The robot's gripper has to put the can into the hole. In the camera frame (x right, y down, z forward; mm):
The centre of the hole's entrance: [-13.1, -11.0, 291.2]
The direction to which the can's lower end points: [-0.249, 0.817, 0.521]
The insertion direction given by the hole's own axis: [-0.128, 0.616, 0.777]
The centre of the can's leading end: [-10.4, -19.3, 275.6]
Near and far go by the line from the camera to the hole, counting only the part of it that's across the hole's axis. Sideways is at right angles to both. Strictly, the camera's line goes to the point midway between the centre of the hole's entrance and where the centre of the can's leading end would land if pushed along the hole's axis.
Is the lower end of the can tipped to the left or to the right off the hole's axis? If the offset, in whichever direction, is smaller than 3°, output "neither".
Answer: left
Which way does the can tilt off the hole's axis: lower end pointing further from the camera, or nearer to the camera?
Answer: nearer
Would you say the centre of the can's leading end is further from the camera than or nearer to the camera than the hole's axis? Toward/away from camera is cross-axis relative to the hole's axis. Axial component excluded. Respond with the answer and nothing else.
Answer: nearer
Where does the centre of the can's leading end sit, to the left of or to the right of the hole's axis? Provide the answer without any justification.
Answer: right
